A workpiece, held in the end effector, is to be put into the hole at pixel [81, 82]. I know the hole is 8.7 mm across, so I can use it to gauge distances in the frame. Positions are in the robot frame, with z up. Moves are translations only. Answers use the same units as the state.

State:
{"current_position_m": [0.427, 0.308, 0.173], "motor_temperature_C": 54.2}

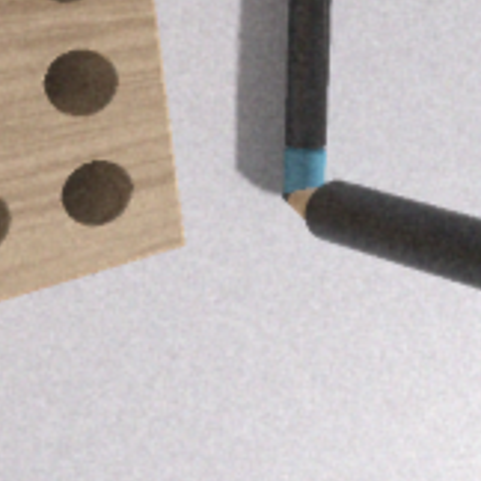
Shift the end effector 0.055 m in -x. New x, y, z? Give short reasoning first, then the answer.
Now at [0.427, 0.308, 0.173]
Move by [-0.055, 0.000, 0.000]
x: 0.427 - 0.055 = 0.372
y: 0.308 + 0.000 = 0.308
z: 0.173 + 0.000 = 0.173
Final answer: [0.372, 0.308, 0.173]

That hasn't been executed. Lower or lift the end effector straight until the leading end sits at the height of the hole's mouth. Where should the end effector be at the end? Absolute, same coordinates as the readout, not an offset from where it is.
[0.427, 0.308, 0.139]
